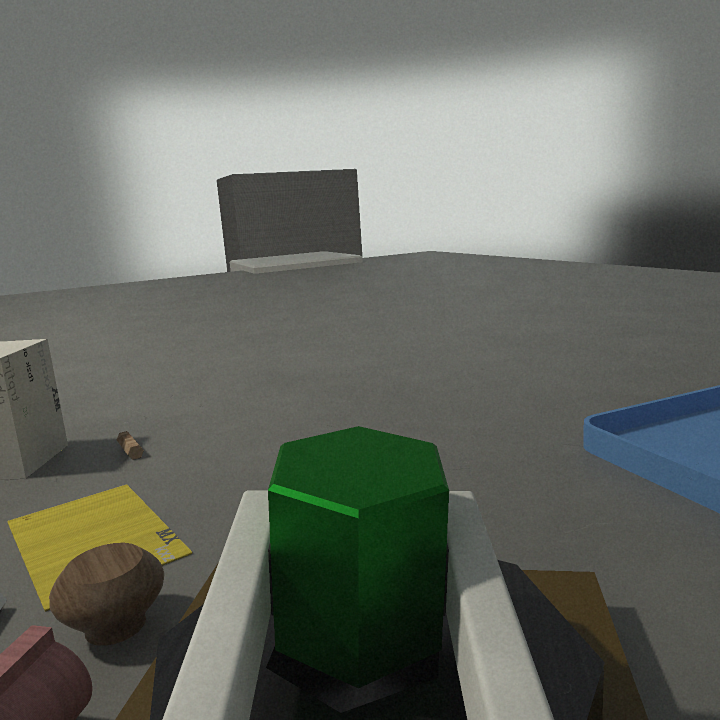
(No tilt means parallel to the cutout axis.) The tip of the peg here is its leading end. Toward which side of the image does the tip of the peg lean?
Left
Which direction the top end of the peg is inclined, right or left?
It is inclined to the right.
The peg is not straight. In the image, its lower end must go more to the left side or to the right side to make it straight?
right
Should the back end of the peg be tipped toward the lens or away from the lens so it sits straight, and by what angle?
Away from the lens, 3°
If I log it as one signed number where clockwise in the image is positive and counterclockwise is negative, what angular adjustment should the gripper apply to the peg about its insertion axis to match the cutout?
9°
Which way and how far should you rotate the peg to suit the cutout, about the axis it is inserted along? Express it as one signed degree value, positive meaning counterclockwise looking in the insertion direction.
-9°
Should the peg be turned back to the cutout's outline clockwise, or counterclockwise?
clockwise
